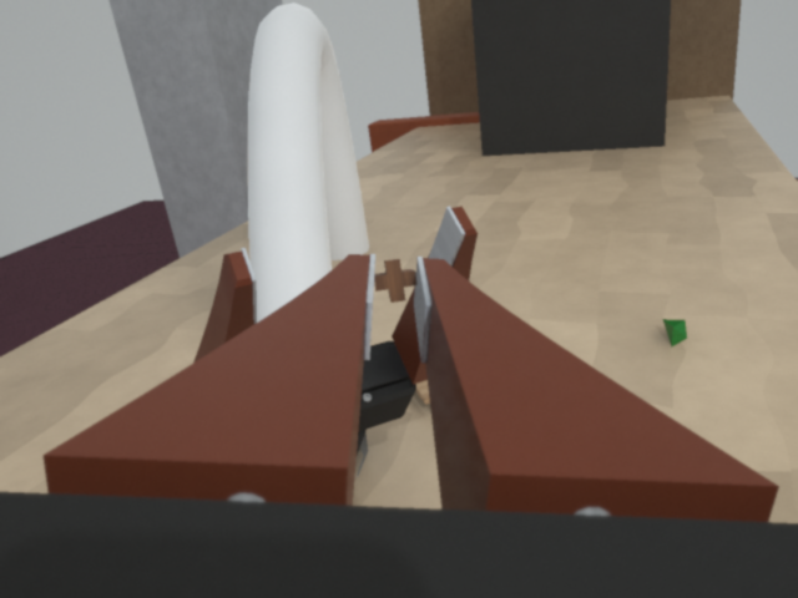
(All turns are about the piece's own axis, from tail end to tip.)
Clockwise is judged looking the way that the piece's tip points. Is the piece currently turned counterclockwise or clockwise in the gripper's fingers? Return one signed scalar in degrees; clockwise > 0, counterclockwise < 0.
-11.3

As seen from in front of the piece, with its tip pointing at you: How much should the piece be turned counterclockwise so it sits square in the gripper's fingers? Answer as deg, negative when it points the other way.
+11.3

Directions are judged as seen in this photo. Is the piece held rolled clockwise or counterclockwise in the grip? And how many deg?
counterclockwise, 11.3°
